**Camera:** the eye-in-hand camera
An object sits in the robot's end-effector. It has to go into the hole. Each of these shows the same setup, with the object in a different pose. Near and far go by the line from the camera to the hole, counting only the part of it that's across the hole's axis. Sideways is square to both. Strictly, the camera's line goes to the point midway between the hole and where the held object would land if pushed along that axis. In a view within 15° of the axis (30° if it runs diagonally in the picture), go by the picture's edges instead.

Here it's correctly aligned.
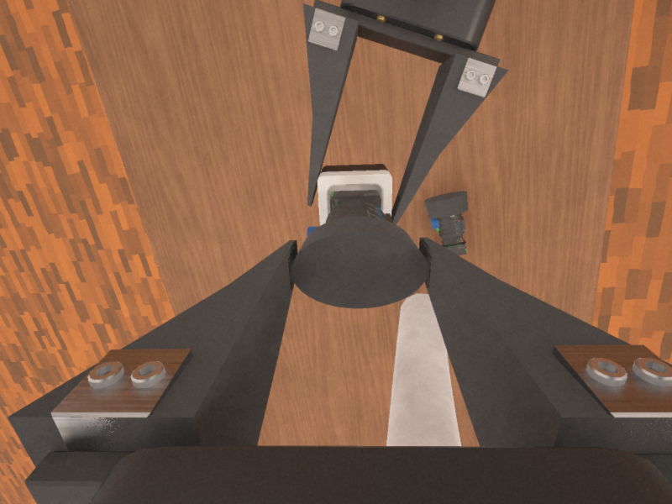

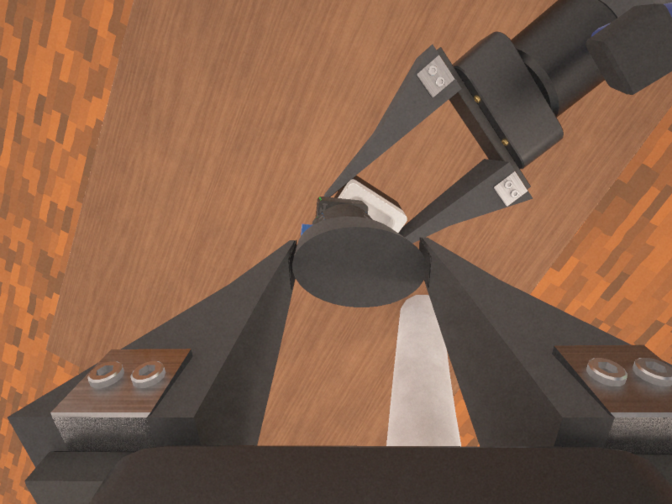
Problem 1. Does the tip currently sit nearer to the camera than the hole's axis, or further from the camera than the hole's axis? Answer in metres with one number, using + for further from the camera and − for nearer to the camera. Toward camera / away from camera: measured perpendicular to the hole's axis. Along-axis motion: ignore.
-0.0106
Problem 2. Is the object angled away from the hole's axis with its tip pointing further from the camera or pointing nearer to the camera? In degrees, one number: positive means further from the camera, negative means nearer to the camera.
3
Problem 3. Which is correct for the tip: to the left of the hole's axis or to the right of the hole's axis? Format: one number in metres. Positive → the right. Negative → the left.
-0.0155
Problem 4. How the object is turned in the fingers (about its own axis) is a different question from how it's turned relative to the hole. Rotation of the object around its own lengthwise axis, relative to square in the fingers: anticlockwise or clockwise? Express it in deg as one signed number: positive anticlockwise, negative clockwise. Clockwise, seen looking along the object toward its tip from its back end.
-9
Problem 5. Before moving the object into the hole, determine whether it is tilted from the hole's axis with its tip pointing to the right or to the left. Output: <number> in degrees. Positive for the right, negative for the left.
-8
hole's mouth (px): [361, 228]

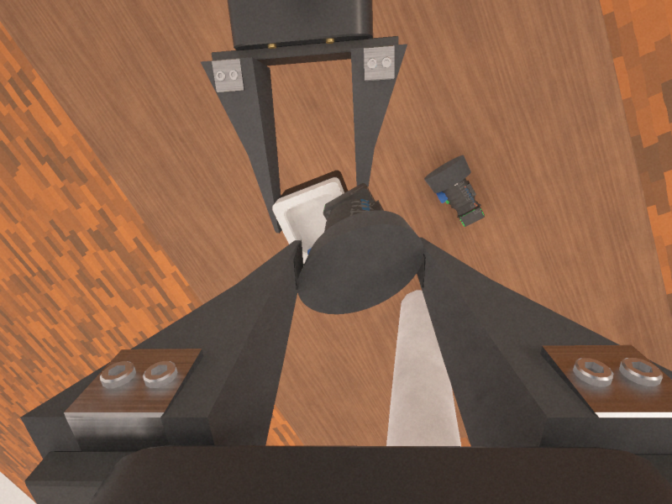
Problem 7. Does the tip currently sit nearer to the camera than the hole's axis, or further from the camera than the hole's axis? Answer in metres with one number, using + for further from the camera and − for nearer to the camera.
-0.0152
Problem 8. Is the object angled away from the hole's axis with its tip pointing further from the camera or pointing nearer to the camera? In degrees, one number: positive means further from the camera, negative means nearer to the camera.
1
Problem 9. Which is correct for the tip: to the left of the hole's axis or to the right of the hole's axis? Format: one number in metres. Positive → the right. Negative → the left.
0.0234
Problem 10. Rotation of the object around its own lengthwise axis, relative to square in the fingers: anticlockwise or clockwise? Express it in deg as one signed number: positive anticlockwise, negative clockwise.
28
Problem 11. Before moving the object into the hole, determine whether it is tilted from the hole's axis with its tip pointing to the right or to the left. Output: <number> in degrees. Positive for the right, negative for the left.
-1
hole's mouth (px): [316, 225]

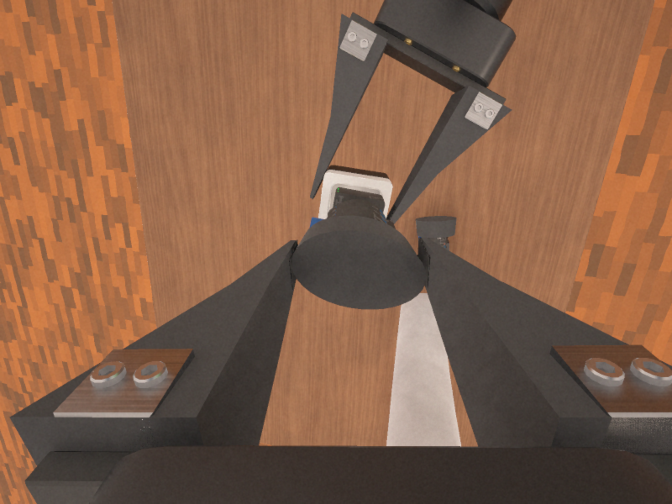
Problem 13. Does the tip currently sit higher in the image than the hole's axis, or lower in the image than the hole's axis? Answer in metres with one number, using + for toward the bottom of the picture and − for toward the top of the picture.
-0.0037
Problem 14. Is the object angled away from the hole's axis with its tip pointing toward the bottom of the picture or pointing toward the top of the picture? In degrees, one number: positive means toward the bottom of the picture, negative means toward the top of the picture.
-2
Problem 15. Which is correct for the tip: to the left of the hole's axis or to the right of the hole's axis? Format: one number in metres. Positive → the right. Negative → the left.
0.0015
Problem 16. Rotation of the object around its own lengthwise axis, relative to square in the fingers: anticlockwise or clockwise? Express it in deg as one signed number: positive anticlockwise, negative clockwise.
-12
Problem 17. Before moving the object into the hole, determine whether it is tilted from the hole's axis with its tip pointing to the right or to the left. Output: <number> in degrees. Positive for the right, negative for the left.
-1
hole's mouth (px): [353, 211]

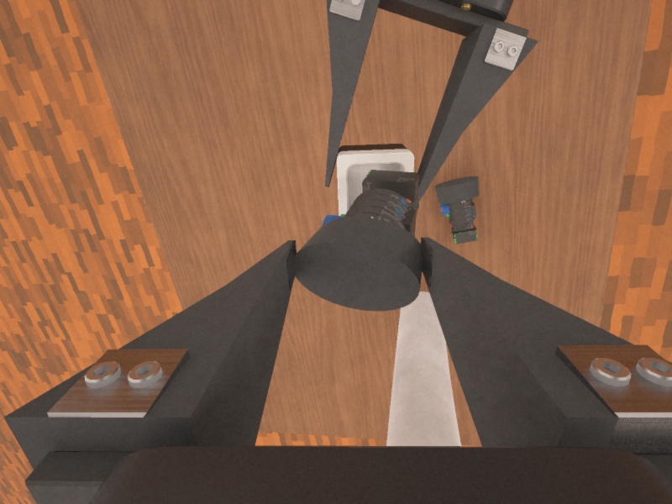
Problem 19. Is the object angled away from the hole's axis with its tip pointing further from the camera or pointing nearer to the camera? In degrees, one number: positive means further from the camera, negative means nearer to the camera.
-4
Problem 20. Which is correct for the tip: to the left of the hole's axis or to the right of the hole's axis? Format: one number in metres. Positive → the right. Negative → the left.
0.0104
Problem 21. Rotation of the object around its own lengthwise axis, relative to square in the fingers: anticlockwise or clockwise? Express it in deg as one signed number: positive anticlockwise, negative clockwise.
2
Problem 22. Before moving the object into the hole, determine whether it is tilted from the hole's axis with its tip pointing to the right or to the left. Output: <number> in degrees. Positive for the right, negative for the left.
21
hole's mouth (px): [375, 191]

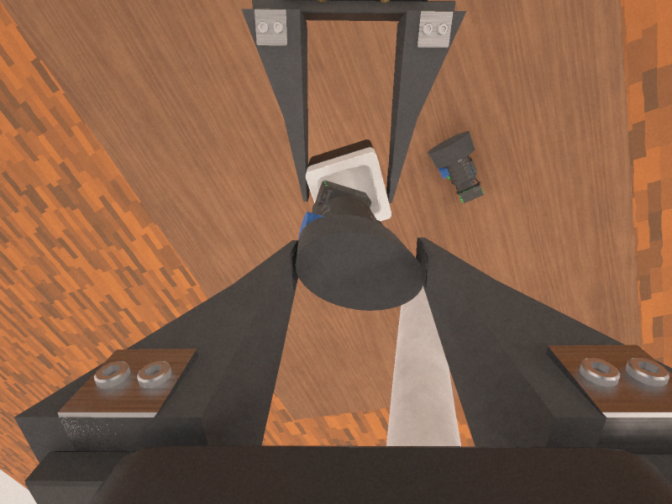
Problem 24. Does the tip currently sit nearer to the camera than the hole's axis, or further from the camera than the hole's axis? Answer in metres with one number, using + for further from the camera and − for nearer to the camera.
0.0033
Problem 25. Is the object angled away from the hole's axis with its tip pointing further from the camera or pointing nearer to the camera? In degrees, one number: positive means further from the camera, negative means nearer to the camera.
2
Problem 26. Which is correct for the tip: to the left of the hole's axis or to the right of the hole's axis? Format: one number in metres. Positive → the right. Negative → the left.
-0.0084
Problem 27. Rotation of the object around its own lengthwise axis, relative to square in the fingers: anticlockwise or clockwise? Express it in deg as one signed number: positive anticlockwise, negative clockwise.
-21
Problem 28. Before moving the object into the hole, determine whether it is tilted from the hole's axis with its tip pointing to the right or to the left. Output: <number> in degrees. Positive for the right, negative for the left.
-7
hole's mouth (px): [349, 196]

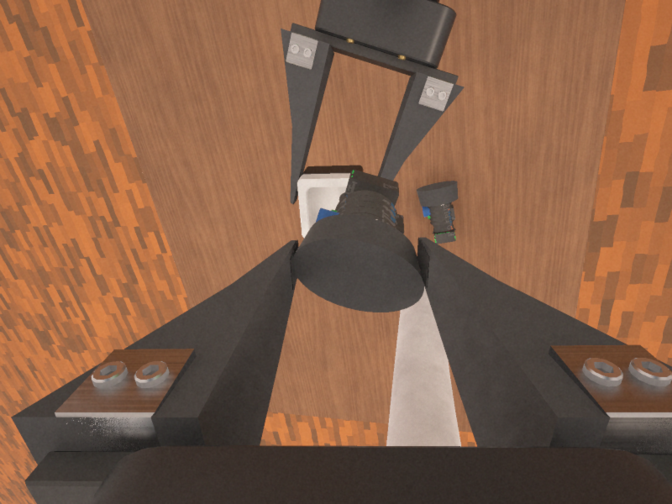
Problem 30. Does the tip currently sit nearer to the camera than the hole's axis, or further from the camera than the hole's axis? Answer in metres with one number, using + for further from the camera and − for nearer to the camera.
-0.0238
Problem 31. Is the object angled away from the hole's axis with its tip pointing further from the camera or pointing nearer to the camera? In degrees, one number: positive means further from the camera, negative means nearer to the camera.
-6
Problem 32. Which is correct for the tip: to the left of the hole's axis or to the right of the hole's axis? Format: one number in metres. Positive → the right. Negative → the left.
0.0244
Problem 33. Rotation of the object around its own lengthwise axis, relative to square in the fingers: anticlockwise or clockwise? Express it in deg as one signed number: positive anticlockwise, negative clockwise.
-16
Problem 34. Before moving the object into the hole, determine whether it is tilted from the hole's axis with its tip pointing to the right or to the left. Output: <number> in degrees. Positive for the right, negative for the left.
3
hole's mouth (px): [331, 210]

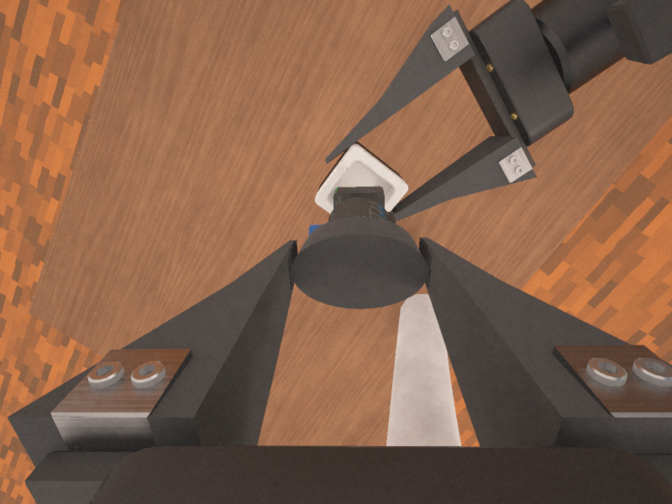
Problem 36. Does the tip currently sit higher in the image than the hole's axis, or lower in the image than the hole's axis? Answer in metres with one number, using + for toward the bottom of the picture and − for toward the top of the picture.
0.0053
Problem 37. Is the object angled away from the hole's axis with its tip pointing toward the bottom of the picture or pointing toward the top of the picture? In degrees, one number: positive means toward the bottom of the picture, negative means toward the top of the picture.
-2
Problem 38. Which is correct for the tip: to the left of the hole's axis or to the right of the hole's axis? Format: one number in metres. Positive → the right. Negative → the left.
-0.0017
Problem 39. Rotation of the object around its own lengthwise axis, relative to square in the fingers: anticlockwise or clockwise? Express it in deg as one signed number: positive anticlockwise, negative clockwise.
0
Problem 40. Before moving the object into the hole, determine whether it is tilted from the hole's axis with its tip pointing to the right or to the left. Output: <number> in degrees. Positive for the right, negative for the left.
2
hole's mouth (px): [361, 194]
